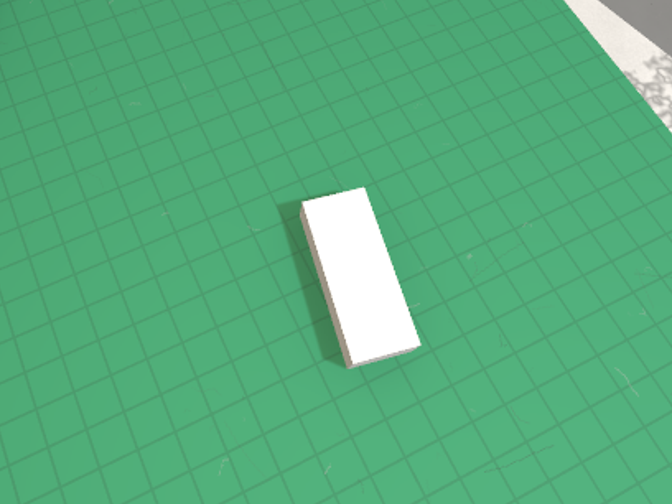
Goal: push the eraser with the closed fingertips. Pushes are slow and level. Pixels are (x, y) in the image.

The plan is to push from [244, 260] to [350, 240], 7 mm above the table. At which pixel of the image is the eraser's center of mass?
[356, 275]

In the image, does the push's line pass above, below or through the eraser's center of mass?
Above it

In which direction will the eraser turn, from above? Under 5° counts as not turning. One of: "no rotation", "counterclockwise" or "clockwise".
clockwise
